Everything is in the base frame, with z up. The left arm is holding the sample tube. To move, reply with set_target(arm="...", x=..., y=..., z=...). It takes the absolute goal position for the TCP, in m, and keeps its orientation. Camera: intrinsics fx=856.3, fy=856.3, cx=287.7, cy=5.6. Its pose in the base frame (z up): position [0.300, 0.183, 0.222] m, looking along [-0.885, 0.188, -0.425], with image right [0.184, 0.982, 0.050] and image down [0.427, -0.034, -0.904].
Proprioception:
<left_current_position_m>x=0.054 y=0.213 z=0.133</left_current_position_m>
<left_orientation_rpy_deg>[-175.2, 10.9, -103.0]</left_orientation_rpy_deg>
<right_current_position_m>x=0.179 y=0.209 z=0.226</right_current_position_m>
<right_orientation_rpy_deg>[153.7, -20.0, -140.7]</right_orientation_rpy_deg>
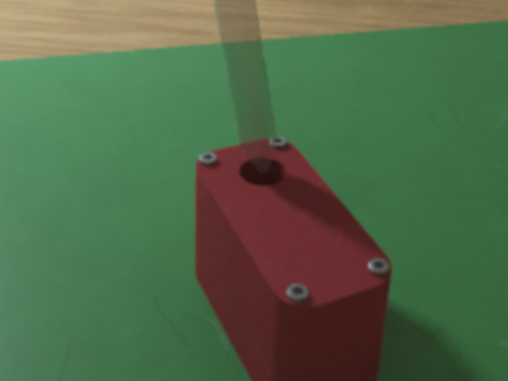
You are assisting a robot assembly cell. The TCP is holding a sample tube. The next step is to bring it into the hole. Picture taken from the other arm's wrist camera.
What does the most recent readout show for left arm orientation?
[-175.2, 10.9, -103.0]

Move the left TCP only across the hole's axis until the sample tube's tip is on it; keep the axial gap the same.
set_target(arm="left", x=0.054, y=0.213, z=0.133)
